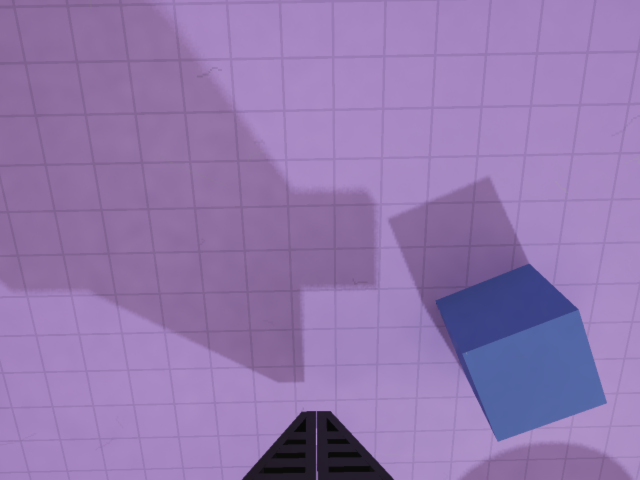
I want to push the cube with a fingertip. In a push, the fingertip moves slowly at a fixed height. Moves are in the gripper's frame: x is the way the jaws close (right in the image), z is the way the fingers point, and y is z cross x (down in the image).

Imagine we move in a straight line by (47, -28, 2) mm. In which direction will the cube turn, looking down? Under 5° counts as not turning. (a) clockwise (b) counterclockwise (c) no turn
a

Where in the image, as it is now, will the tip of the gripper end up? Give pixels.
(488, 340)

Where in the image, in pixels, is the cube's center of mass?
(514, 347)

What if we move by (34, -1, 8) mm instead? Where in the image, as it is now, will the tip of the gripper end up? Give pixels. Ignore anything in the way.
(426, 404)

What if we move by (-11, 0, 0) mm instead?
(277, 428)

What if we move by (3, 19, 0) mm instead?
(327, 475)
